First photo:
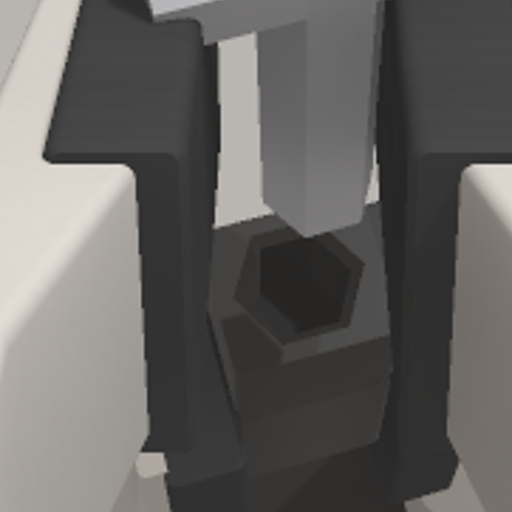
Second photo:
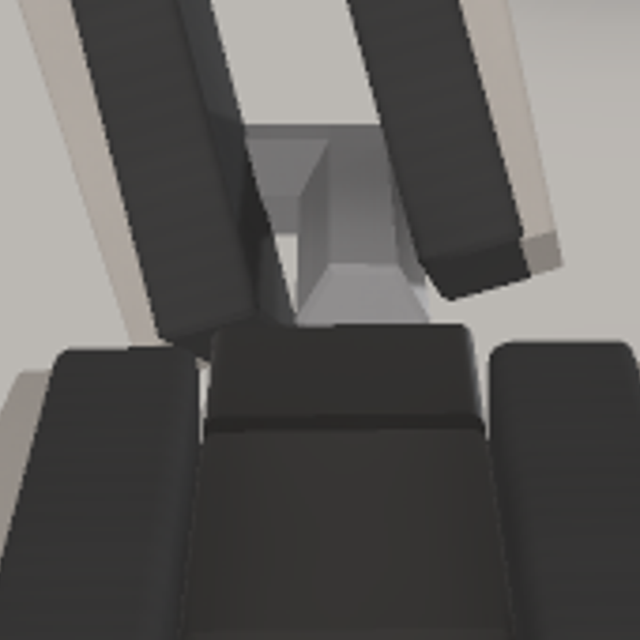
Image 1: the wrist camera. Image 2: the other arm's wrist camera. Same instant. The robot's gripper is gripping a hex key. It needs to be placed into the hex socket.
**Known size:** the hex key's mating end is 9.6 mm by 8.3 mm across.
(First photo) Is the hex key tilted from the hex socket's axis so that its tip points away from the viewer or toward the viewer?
toward
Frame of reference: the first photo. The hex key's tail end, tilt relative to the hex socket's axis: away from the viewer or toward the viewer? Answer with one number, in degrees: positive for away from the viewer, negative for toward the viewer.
3
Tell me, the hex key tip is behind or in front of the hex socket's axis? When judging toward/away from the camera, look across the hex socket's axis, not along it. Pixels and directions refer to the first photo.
behind
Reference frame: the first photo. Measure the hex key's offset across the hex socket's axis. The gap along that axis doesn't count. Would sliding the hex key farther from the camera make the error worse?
Yes
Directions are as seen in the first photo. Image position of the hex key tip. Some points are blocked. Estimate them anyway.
(317, 190)
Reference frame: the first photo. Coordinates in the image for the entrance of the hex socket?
(299, 280)
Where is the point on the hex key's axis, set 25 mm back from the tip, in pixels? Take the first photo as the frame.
(321, 24)
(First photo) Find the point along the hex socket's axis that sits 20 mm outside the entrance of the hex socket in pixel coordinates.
(303, 190)
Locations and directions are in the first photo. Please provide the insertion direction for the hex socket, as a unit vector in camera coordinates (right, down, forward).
[-0.02, 0.53, 0.84]
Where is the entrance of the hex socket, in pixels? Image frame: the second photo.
(344, 428)
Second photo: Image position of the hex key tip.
(363, 323)
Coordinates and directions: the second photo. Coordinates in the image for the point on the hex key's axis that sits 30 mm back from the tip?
(357, 197)
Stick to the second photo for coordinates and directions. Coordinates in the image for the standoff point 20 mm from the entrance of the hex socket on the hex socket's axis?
(342, 302)
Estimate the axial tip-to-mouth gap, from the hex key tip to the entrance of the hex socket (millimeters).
17.8 mm
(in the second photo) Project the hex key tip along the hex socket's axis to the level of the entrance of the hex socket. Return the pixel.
(367, 438)
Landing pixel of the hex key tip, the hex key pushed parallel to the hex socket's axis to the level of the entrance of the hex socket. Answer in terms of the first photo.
(312, 270)
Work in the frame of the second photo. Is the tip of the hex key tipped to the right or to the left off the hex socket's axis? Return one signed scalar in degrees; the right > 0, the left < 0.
0
